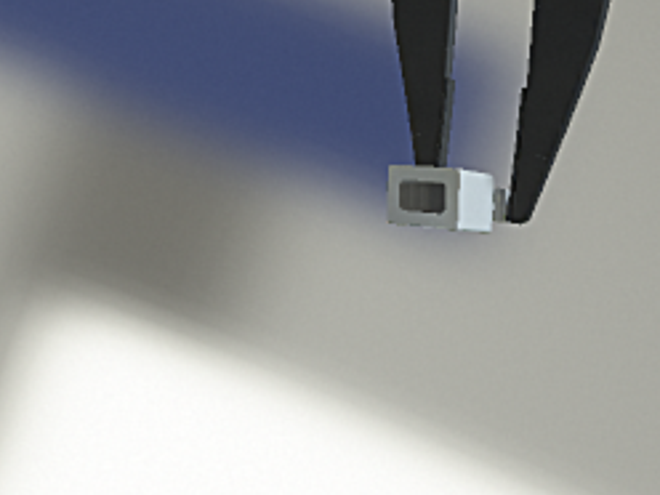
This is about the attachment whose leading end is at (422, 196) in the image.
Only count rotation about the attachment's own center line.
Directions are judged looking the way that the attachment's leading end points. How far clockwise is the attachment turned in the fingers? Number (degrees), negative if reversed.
+5

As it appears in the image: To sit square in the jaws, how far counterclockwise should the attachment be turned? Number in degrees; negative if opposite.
-5
